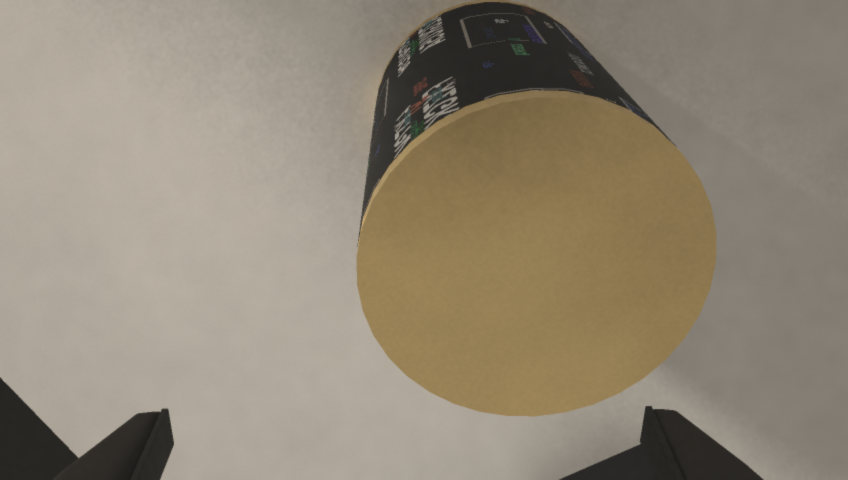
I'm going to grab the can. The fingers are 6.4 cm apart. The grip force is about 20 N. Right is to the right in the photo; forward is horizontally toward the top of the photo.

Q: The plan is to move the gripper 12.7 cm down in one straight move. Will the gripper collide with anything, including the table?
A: Yes

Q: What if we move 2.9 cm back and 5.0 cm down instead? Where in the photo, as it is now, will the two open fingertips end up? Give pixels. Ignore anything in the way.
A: (255, 381) and (562, 380)

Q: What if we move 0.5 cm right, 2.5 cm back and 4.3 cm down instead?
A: (271, 385) and (593, 383)

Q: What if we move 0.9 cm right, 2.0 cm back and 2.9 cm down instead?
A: (283, 406) and (637, 404)
